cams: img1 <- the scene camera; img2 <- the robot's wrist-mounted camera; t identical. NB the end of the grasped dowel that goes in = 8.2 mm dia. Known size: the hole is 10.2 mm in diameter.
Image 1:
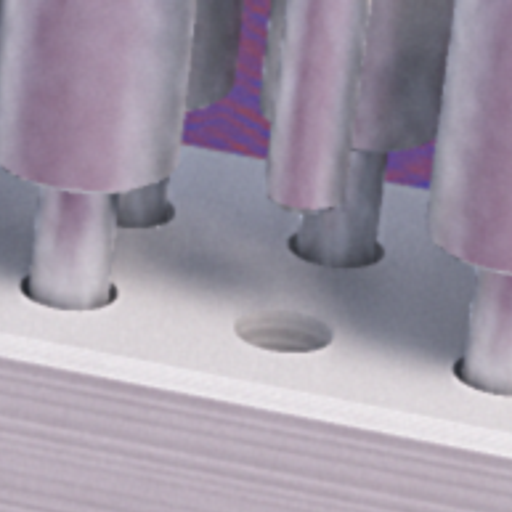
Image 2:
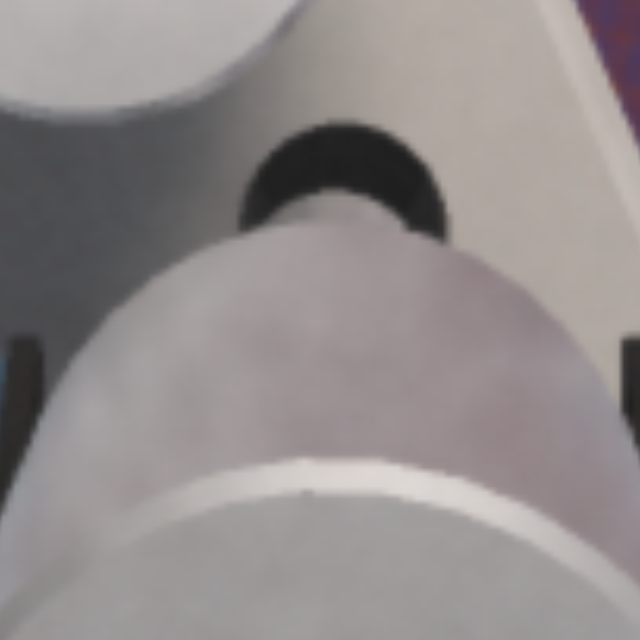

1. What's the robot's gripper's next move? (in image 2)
It's lined up and straight, so guide it straight in.
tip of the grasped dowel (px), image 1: (303, 202)
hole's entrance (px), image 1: (283, 331)
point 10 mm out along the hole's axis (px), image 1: (294, 241)
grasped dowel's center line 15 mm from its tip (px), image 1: (320, 63)
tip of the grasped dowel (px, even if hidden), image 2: (333, 286)
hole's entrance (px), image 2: (343, 233)
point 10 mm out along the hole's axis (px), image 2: (344, 271)
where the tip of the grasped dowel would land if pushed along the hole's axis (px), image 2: (333, 230)
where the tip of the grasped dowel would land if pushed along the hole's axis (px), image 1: (287, 330)
